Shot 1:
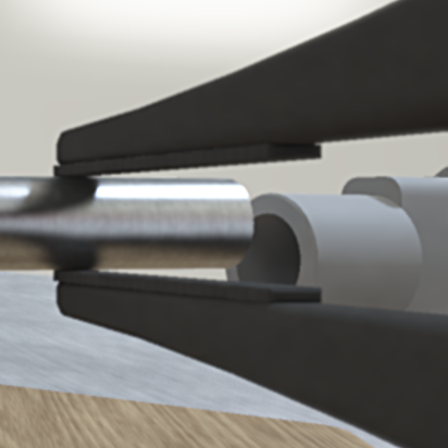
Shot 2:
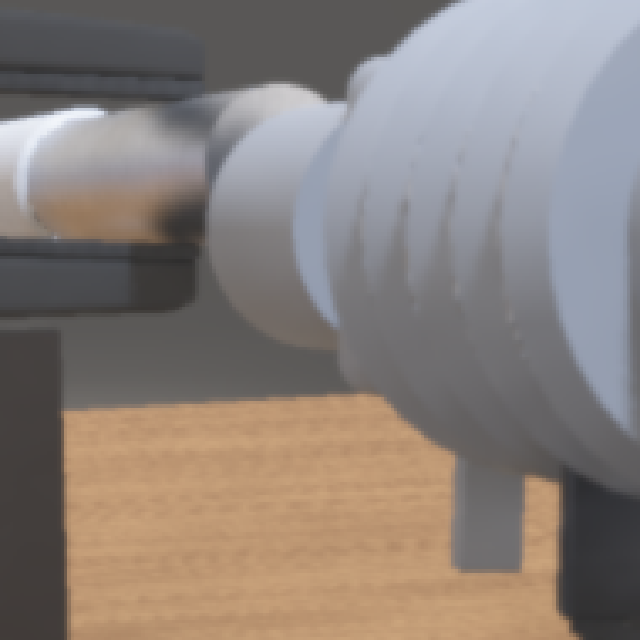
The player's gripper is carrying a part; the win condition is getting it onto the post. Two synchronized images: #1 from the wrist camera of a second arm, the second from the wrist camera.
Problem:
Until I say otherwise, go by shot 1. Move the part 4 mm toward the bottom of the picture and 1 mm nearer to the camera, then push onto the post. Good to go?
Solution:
No. That move goes the wrong way. Swing the part's tail end 2.4 degrees nearer to the camera, pivoting on its leading end. Shift the part 4 mm toward the top of the picture and 1 mm nearer to the camera. Then push it straight on.
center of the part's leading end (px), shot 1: (267, 259)
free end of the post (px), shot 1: (224, 223)
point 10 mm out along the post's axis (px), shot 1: (299, 223)
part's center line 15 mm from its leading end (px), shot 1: (372, 260)
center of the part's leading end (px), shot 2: (319, 226)
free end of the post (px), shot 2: (280, 163)
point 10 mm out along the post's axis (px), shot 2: (335, 158)
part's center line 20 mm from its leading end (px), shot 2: (456, 228)
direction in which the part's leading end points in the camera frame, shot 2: [-0.24, -0.04, 0.97]
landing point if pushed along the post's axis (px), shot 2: (286, 227)
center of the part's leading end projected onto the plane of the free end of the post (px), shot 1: (220, 260)
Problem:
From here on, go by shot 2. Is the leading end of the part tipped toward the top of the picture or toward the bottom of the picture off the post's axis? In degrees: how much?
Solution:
1.0 degrees up
